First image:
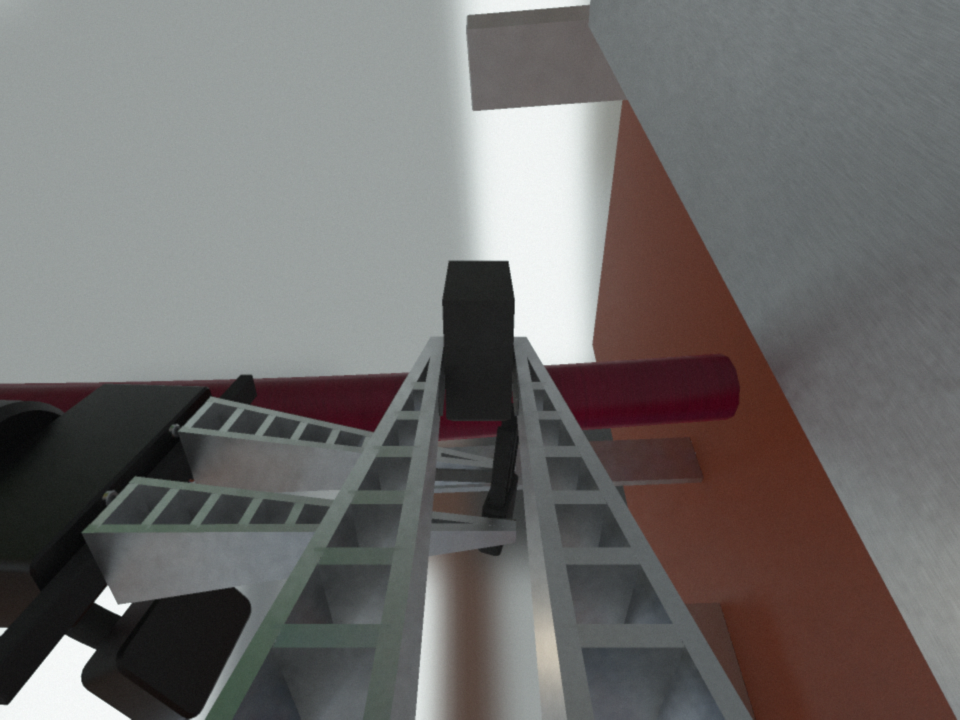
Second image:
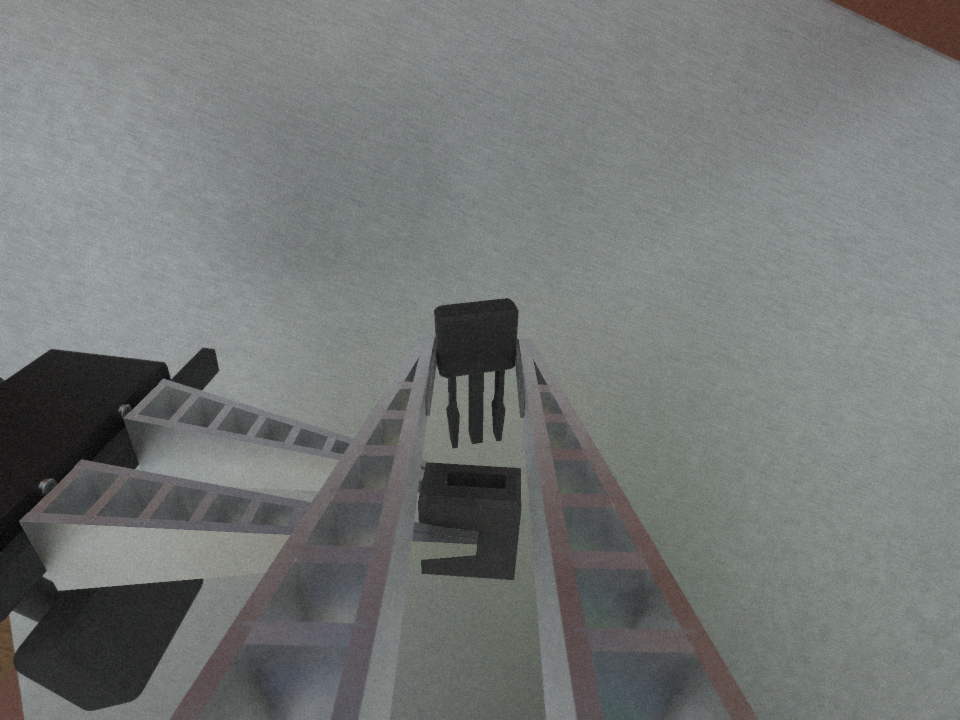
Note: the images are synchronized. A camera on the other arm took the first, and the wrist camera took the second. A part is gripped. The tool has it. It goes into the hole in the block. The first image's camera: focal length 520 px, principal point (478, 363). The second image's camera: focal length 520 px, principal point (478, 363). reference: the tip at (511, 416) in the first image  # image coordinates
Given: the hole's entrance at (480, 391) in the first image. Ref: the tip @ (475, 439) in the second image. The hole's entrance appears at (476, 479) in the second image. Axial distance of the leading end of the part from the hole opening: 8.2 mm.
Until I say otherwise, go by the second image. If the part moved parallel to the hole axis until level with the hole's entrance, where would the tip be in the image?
(475, 458)

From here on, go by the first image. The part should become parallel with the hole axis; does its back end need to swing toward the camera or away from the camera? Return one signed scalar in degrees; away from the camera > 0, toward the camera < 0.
1

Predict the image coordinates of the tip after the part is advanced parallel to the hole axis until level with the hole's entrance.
(512, 393)

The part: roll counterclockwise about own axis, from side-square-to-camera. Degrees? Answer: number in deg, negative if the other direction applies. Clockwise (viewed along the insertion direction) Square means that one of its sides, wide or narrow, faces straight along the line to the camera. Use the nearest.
9

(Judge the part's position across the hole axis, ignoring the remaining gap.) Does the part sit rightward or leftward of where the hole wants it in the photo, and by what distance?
Rightward, 9.1 mm

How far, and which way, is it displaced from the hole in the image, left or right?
9.1 mm right

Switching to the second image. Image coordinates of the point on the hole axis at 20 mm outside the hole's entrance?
(477, 428)

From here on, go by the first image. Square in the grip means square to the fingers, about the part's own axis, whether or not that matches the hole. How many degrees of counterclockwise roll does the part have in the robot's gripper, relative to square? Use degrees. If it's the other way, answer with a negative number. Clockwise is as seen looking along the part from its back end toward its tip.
13

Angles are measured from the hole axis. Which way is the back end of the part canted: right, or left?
It's canted left.

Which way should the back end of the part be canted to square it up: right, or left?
It should be canted right.

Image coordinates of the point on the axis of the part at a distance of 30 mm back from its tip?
(500, 494)

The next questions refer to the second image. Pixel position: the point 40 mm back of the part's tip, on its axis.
(476, 331)

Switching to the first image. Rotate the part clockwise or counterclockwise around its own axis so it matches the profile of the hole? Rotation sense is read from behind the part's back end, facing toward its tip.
Clockwise
